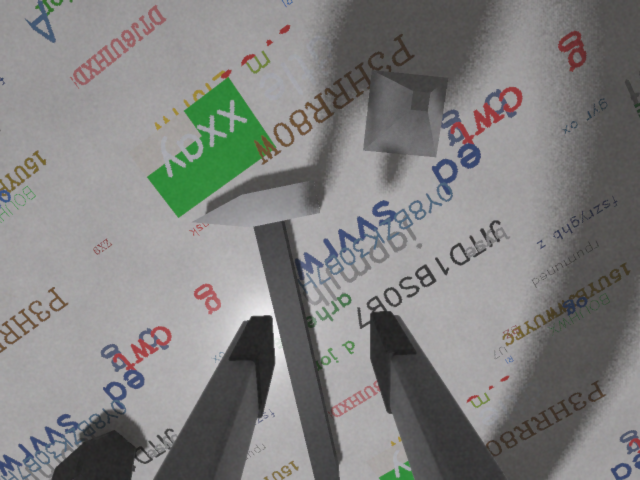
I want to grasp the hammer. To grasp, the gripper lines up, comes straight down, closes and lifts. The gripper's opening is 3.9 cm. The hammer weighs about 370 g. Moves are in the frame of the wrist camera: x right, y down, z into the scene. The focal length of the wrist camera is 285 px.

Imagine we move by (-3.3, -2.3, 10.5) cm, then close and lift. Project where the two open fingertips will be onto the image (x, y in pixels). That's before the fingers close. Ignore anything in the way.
(253, 262) and (303, 260)

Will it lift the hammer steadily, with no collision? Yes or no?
Yes
